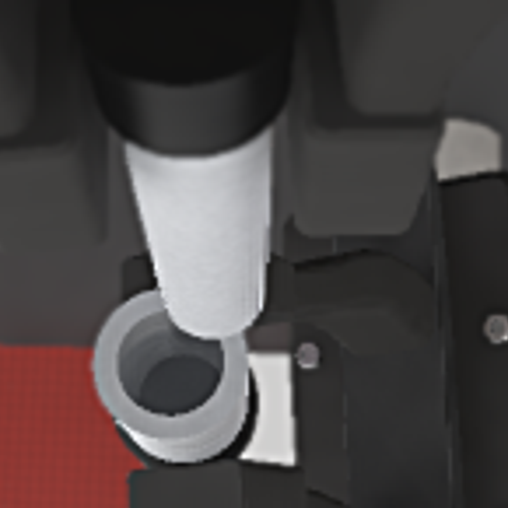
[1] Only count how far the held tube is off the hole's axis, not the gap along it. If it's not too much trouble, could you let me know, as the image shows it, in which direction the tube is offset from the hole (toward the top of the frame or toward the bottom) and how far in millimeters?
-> Toward the top of the frame, 7.5 mm
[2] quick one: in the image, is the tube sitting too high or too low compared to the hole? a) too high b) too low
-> a
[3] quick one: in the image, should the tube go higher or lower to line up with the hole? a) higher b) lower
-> b
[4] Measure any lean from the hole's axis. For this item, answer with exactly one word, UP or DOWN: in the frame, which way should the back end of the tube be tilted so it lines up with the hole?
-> DOWN
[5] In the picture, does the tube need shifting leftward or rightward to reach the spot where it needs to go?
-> It needs shifting leftward.
